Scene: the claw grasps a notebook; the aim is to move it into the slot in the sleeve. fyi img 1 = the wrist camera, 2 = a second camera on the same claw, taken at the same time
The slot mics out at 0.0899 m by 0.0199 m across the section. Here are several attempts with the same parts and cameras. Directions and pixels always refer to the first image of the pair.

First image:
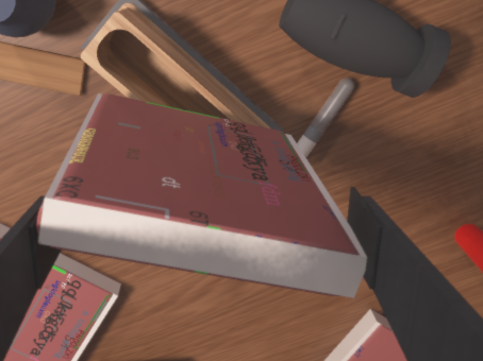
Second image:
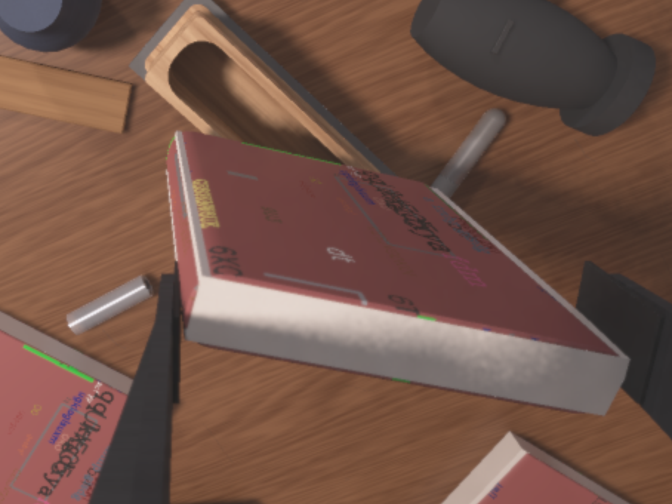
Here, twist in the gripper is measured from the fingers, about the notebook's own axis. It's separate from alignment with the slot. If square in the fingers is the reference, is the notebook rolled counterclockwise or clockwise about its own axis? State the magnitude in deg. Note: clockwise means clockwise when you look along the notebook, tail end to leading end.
Clockwise, 13.6°

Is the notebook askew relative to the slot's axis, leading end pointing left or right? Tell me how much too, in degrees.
Left, 3.4°

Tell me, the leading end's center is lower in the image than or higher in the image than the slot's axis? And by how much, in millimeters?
Lower, 6 mm

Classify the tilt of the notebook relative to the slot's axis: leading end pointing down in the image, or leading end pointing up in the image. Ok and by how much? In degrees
Up, 2.4°

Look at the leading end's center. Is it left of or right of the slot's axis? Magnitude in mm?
Right, 5 mm

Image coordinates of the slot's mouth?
(182, 107)

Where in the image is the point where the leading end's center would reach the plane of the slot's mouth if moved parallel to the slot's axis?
(193, 120)

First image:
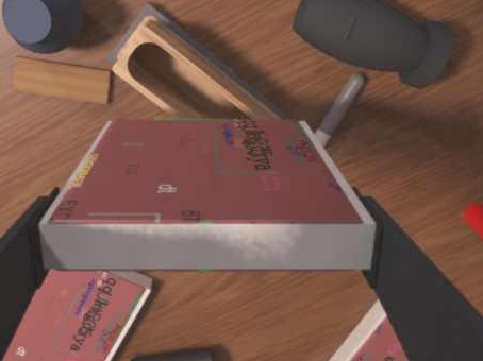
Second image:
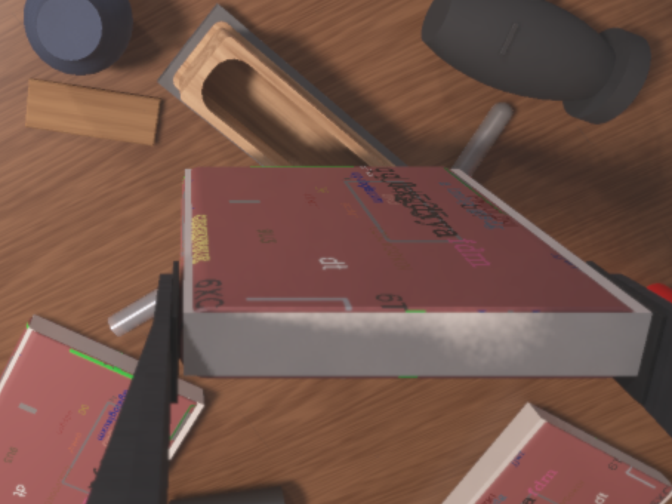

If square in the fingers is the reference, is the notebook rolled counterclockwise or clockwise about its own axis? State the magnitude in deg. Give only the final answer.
0.0°

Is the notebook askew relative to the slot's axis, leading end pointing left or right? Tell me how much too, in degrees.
Right, 1.6°

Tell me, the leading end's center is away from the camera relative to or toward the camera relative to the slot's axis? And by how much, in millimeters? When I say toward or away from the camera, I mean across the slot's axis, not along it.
Away, 3 mm

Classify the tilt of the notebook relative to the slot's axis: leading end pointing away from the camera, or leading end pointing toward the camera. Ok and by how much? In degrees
Away, 0.9°

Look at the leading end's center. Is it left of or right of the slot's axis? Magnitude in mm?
Left, 3 mm

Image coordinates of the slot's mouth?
(208, 111)

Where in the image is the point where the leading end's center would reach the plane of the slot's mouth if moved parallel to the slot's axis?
(203, 117)

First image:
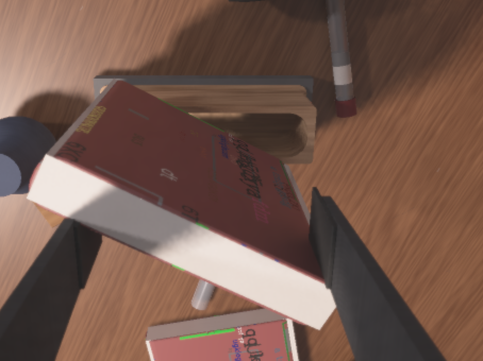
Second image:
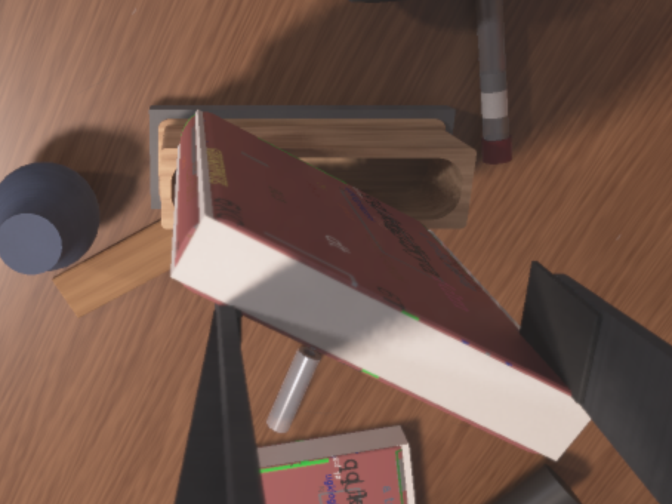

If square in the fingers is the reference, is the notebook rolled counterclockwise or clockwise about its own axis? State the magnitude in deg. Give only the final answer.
Clockwise, 27.5°

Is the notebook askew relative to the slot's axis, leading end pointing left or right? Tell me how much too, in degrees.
0.0°

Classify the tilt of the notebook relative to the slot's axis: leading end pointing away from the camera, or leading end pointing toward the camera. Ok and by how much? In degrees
0.0°

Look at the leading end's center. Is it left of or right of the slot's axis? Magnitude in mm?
Left, 3 mm

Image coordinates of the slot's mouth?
(203, 135)

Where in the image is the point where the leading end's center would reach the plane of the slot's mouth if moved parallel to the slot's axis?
(196, 135)

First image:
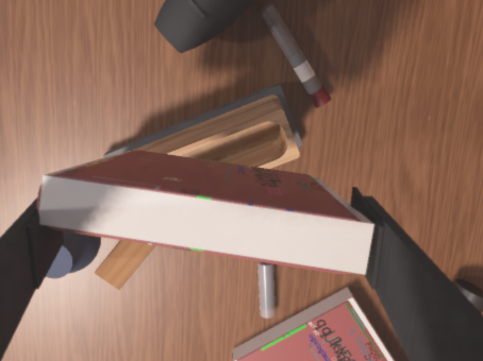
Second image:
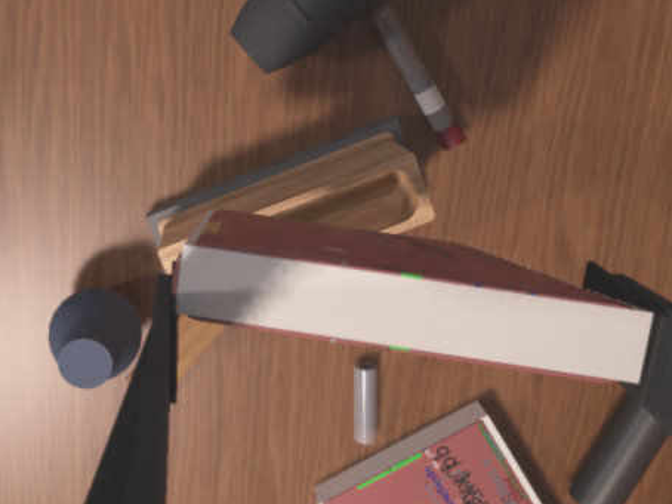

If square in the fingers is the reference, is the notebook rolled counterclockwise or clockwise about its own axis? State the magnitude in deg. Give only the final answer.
Clockwise, 7.8°

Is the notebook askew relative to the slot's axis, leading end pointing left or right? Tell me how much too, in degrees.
Right, 3.7°

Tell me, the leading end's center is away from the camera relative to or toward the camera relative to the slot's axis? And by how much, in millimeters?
Toward, 5 mm

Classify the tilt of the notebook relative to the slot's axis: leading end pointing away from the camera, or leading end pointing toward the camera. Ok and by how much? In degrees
Away, 10.4°

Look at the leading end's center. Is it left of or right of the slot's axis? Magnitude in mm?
Right, 9 mm

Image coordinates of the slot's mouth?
(200, 168)

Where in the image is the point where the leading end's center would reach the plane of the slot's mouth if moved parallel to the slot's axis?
(219, 160)
